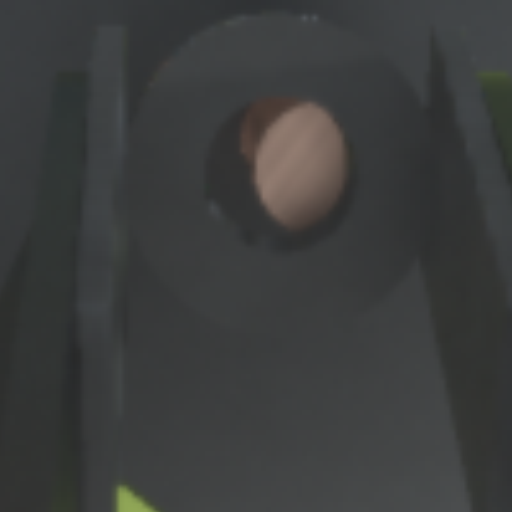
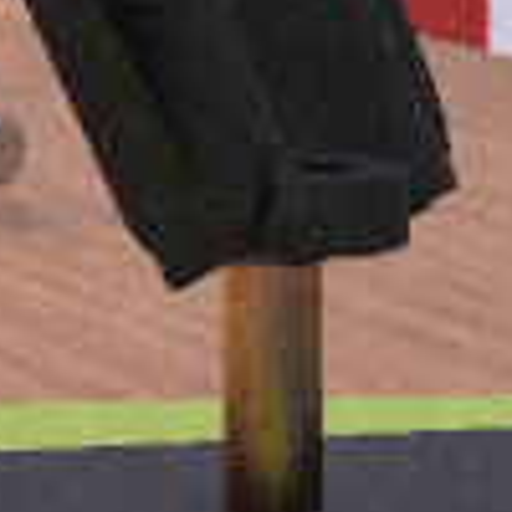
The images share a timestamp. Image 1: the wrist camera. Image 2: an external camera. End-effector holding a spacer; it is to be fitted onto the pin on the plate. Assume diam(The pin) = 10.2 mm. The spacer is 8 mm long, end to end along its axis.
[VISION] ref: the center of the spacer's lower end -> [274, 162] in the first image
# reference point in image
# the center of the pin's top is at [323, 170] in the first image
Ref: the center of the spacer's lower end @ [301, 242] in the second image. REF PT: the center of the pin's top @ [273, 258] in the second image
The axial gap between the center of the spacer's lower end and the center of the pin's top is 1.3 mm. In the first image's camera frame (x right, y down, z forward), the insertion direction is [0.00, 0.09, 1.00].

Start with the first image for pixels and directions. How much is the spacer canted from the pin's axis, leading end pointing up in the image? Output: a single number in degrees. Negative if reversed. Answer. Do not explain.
0

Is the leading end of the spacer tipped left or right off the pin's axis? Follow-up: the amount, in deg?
0 degrees

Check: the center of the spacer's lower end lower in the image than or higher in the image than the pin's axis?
Higher

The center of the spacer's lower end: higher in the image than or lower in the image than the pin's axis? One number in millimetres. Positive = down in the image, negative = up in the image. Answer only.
-0.7
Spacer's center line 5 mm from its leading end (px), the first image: [278, 170]
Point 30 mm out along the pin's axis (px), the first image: [369, 228]
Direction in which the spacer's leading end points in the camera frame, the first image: [0.00, 0.09, 1.00]
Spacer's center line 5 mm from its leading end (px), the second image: [302, 194]
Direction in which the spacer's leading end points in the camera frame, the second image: [-0.01, 1.00, 0.08]
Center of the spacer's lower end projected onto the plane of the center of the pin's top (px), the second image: [301, 254]
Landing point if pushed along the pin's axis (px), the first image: [273, 160]
